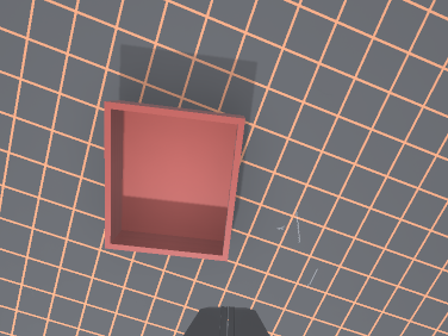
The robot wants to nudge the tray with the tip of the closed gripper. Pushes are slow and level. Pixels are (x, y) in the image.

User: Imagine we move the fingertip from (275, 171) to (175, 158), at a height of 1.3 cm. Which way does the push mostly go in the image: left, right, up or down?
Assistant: left

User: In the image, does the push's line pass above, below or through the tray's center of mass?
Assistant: Above it

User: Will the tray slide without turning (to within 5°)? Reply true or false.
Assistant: false
